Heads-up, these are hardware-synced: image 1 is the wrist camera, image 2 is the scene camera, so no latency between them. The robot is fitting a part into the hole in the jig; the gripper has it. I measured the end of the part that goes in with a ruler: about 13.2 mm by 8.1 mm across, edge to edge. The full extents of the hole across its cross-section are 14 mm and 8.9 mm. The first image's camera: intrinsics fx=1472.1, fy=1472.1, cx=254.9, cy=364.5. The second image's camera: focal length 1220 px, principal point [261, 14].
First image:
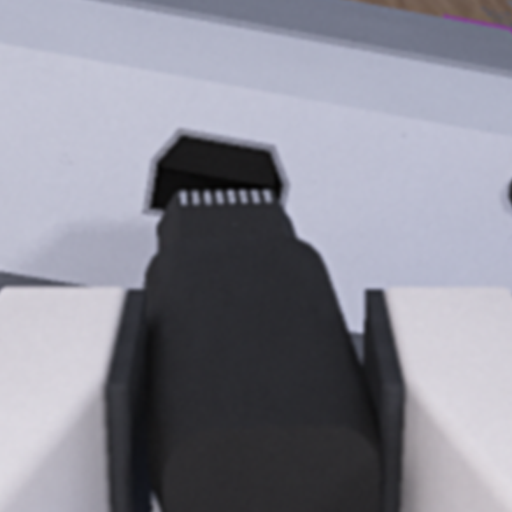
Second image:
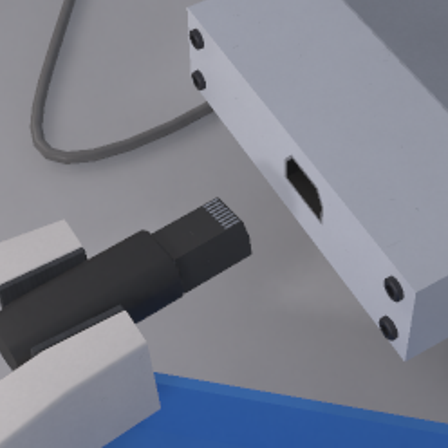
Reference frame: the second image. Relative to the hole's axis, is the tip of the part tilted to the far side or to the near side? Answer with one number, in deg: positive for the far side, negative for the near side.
+3
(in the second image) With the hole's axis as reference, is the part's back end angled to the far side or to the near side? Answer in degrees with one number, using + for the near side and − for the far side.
+3
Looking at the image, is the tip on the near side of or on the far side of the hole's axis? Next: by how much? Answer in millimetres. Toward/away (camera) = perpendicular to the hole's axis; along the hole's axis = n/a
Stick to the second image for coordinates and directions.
Near side, 1 mm
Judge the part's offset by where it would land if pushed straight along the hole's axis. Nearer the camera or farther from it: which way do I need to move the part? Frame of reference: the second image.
Farther from it.
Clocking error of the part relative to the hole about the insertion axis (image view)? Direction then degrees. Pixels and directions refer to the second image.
CCW 10 deg
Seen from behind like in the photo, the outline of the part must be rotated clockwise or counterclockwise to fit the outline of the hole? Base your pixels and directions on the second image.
clockwise
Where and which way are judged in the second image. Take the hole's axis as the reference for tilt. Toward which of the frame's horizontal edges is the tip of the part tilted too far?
Toward the top edge
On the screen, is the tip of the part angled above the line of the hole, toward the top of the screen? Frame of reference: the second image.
Yes
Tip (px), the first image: [224, 230]
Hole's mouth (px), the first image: [218, 181]
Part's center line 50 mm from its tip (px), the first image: [268, 475]
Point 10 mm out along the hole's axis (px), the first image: [216, 209]
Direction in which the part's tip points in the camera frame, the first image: [-0.08, -0.41, 0.91]
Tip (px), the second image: [232, 222]
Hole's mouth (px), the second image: [303, 185]
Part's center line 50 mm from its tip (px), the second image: [16, 345]
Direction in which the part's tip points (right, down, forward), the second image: [0.81, -0.40, 0.42]
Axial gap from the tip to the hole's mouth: 18 mm
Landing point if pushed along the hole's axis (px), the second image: [306, 187]
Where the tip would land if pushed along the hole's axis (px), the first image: [228, 177]
